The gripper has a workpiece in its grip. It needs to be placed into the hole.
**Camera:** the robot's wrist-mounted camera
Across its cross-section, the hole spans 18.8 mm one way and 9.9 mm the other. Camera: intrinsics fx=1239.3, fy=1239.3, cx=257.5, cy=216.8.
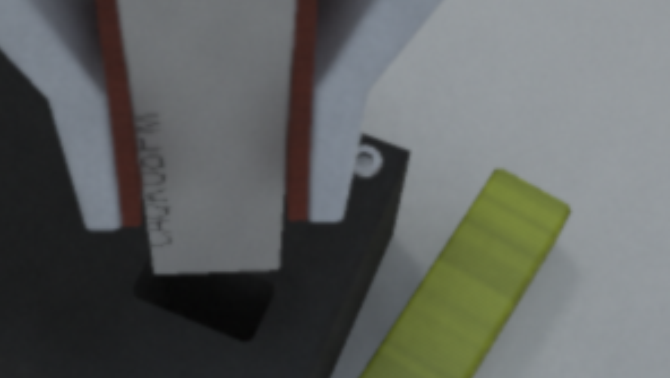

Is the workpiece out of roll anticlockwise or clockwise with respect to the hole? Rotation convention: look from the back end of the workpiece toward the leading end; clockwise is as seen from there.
anticlockwise
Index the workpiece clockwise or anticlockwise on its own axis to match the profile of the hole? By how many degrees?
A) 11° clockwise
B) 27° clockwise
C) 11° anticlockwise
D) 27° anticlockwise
B
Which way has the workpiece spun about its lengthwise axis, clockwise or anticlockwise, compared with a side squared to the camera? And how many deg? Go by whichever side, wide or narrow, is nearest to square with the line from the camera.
0°
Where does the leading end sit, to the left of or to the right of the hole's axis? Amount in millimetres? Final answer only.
right, 2.3 mm
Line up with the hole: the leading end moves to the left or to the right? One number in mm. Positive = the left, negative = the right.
+2.3
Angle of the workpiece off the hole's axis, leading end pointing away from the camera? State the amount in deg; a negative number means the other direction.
-3
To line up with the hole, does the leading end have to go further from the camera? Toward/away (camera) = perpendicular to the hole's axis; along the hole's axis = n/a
no
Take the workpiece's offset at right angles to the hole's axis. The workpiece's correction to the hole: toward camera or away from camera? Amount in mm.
Toward camera, 2.6 mm.
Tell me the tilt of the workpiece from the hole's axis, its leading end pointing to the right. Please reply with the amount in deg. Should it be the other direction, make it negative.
-2
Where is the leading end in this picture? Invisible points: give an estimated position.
(215, 247)
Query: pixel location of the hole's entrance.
(203, 290)
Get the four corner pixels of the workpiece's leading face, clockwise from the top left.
(157, 226), (272, 222), (275, 268), (157, 272)
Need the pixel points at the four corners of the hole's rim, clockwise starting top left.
(159, 236), (278, 285), (250, 345), (128, 294)
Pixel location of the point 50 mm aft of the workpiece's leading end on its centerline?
(207, 18)
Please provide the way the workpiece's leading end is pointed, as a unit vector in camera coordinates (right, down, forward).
[-0.01, 0.49, 0.87]
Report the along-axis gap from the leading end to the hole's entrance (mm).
8.3 mm
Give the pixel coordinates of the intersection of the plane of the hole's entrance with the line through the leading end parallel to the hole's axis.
(218, 271)
